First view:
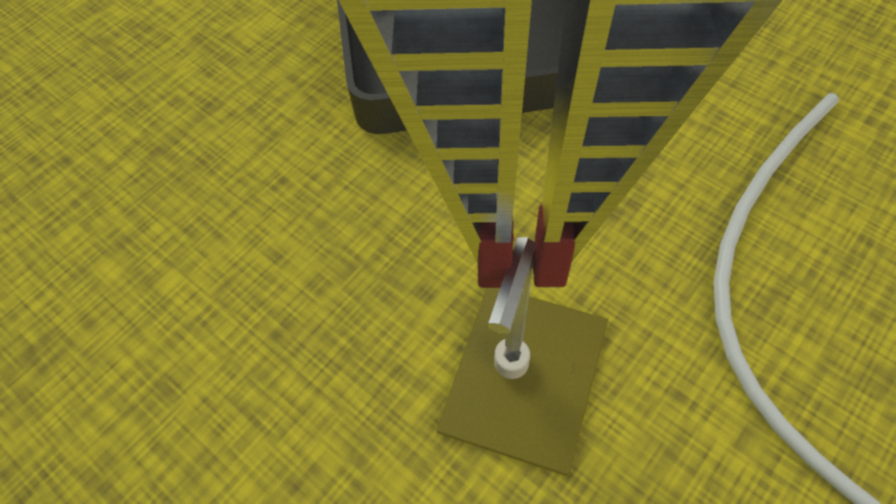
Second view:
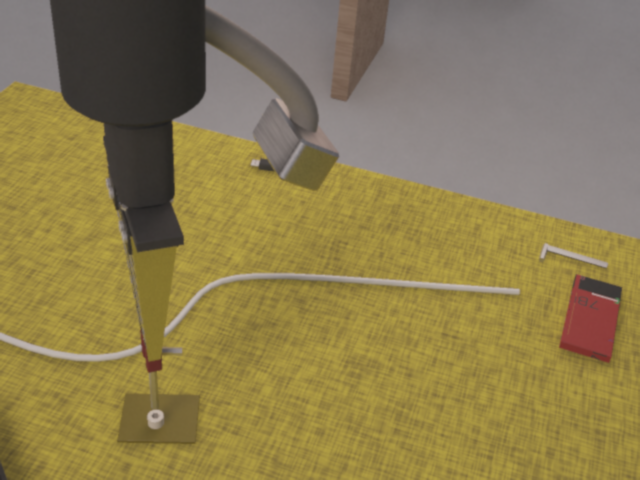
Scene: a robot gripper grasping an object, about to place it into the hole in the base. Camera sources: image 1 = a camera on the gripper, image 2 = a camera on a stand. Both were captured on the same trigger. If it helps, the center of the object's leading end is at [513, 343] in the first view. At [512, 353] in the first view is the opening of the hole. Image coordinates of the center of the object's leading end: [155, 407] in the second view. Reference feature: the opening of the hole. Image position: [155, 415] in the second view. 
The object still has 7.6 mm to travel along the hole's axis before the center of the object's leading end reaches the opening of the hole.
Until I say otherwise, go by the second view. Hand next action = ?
It's lined up and straight, so push it straight in.
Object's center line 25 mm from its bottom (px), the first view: [517, 304]
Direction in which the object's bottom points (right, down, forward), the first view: [0.04, 0.49, 0.87]
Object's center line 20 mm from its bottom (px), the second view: [153, 385]
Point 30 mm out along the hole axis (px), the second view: [153, 383]
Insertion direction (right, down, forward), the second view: [-0.08, 0.77, 0.63]
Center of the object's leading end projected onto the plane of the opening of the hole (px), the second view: [155, 415]
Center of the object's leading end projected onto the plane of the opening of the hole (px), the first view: [512, 354]
